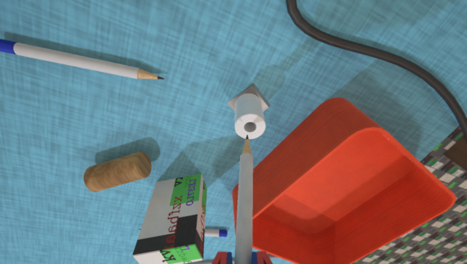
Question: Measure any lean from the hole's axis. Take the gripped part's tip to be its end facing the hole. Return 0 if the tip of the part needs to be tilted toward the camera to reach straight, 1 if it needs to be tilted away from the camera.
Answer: 1
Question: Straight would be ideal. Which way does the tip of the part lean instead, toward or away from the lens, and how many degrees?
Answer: Toward the lens, 13°
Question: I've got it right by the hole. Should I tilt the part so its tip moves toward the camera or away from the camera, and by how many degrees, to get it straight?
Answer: Tip away from the camera, 13°
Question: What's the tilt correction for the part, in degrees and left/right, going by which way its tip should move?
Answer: 5° left
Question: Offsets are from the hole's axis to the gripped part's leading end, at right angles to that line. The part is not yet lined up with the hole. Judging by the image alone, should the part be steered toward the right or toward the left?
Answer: Toward the right
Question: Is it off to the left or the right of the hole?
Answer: left
